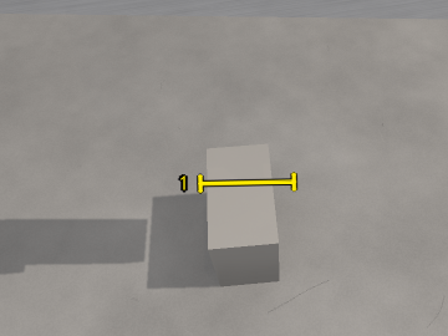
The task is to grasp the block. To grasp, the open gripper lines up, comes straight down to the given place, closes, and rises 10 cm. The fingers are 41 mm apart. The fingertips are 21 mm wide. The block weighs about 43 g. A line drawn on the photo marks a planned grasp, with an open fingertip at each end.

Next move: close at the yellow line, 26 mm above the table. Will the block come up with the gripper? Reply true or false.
true
